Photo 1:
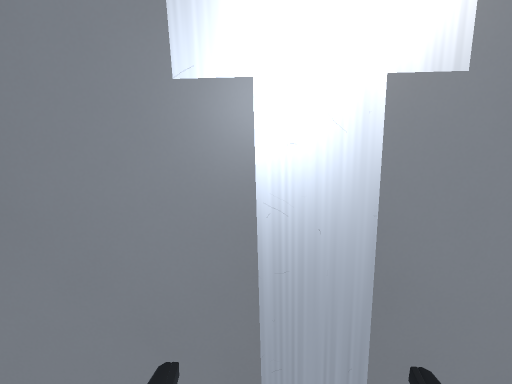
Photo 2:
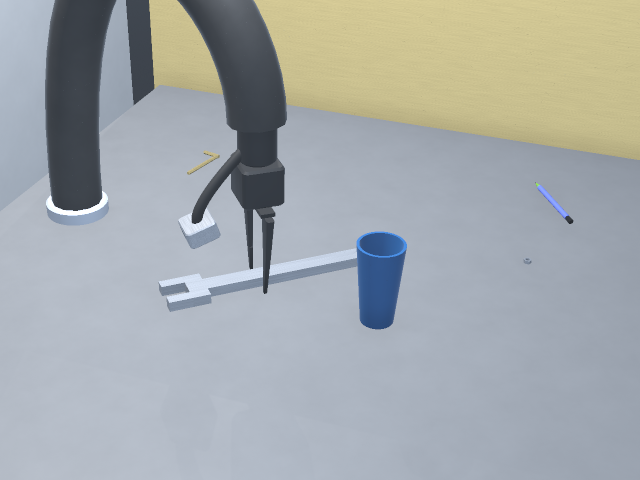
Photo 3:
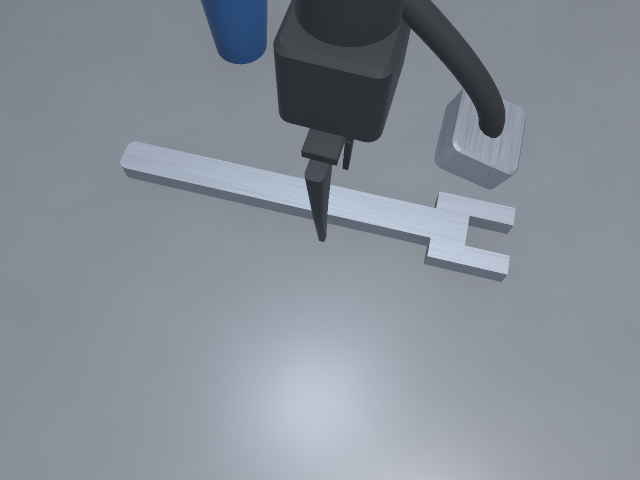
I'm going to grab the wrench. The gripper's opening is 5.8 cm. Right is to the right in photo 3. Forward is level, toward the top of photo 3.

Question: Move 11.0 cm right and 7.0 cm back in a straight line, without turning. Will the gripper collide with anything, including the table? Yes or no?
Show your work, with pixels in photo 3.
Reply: Path of the gripper's tip: [334, 202] to [495, 293]
Height above the table: 0.4 cm to 0.4 cm
After 6.6 cm, a finger hits the wrench at [426, 206].
Answer: Yes
